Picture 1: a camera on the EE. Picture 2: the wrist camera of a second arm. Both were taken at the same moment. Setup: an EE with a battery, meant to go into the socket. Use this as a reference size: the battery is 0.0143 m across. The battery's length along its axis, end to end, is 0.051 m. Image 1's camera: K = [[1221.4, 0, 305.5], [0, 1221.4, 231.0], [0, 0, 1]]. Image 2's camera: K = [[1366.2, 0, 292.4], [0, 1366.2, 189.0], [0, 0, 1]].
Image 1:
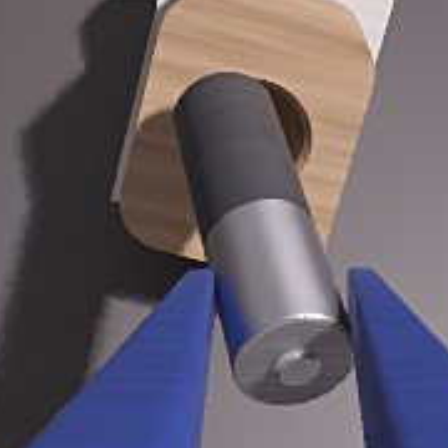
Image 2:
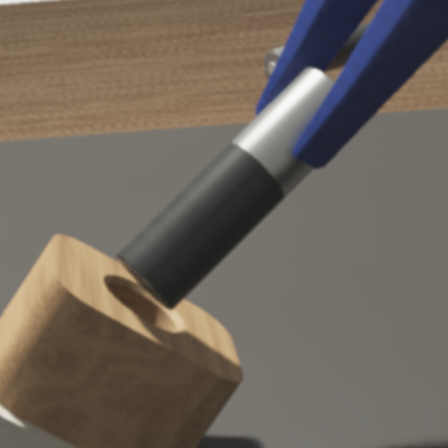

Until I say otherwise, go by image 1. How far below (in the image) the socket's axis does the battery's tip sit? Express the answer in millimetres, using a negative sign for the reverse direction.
-4.9
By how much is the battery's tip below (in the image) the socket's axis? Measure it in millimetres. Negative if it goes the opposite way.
-4.9
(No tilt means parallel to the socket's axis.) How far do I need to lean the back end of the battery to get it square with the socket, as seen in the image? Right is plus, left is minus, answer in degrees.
-11°
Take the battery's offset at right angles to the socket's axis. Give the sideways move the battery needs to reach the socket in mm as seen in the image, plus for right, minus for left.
+3.8 mm
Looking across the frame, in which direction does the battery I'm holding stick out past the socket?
To the left.
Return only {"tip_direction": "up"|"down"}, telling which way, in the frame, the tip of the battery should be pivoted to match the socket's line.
{"tip_direction": "down"}
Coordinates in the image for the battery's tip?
[222, 113]
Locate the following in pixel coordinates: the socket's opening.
[251, 138]
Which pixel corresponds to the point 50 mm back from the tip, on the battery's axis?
[296, 363]
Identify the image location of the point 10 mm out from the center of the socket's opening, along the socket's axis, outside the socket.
[249, 156]
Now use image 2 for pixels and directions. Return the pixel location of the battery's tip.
[143, 283]
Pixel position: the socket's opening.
[144, 303]
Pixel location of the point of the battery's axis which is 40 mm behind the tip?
[296, 131]
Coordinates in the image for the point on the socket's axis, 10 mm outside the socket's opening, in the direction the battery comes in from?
[174, 259]
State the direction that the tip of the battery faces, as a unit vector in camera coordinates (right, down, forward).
[-0.69, 0.69, -0.21]
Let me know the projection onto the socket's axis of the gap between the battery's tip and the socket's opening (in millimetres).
4.5 mm
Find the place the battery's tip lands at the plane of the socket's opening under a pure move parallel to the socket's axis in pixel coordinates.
[129, 304]
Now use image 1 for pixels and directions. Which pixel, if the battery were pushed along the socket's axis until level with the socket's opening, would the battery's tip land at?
[224, 105]
